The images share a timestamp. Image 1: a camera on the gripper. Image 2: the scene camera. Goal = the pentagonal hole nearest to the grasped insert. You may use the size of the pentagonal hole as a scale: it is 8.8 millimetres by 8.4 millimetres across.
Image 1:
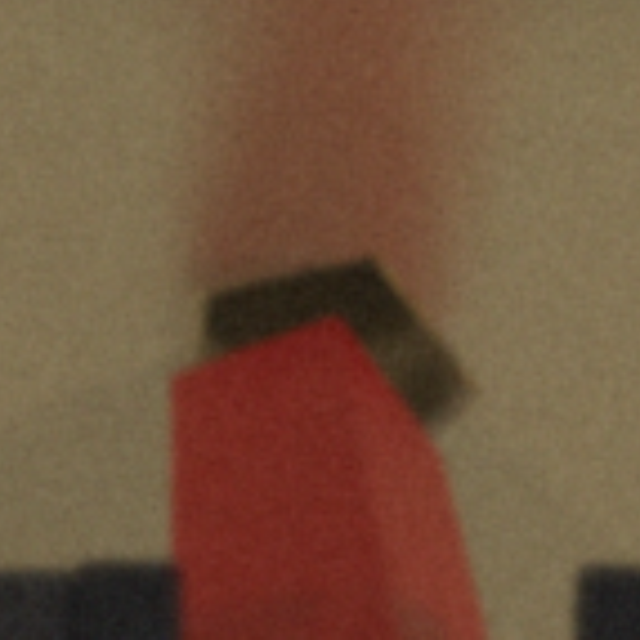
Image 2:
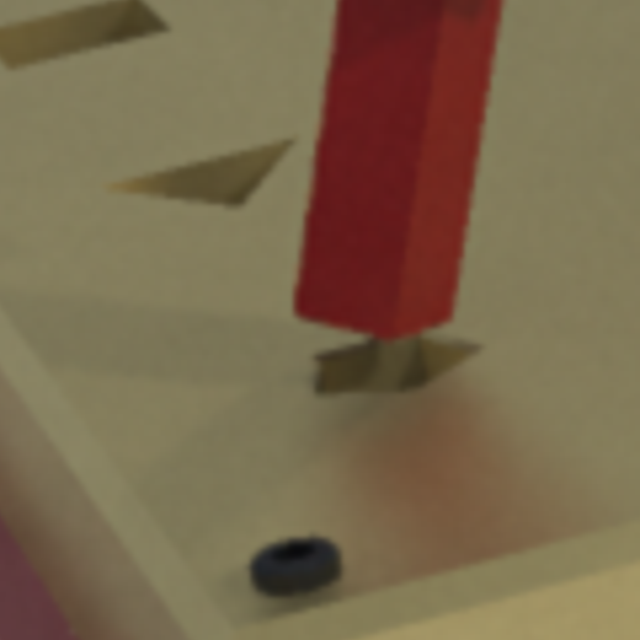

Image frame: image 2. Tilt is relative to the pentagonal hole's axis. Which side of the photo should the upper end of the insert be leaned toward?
The left.

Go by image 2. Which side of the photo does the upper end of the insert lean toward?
The right.

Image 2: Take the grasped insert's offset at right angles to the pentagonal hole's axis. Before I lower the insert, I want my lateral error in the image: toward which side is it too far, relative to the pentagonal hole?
The left.

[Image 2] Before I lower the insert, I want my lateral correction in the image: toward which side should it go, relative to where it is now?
The right.
